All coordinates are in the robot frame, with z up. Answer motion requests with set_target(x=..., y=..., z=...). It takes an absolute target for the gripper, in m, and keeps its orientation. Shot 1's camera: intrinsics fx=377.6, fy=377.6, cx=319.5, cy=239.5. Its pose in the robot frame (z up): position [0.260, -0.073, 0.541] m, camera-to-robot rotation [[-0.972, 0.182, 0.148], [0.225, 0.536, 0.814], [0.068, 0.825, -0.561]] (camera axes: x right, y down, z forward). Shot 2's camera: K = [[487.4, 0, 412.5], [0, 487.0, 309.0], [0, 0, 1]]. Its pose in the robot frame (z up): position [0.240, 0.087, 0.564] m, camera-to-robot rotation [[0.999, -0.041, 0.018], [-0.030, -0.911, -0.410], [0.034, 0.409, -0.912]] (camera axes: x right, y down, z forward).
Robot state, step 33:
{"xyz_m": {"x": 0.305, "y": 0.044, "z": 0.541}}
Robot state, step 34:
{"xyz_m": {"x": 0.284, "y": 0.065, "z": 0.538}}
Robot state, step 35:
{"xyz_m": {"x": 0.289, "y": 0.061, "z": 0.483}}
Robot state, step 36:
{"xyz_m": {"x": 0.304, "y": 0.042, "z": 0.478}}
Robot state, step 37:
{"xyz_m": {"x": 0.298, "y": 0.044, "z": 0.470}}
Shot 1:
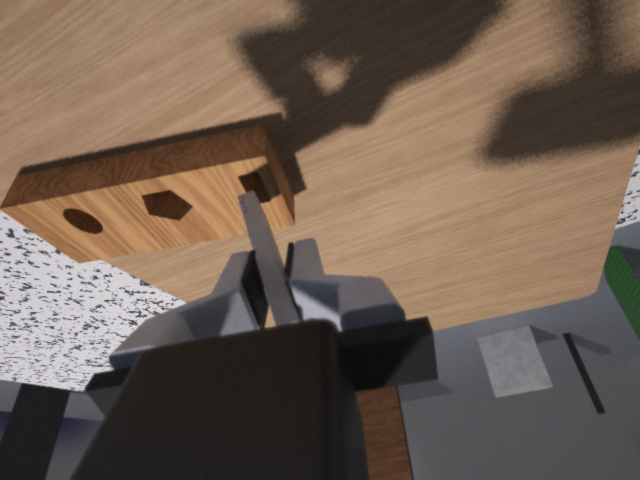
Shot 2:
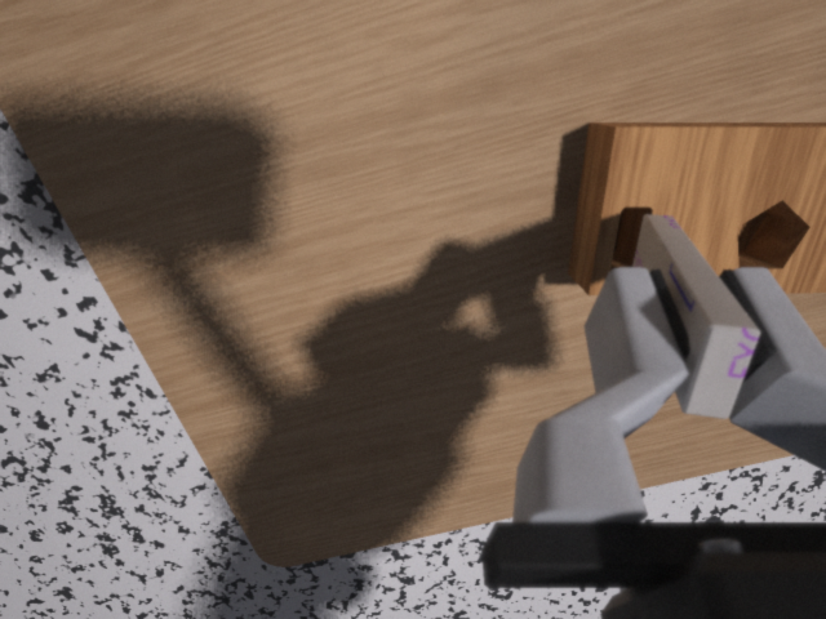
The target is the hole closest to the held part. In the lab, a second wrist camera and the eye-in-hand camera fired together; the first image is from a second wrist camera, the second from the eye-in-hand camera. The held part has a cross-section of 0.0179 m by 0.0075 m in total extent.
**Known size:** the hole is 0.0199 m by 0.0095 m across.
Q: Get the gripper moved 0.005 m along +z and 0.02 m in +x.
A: set_target(x=0.318, y=0.044, z=0.475)
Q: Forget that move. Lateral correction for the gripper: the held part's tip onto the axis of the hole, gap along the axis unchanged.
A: set_target(x=0.296, y=0.043, z=0.470)
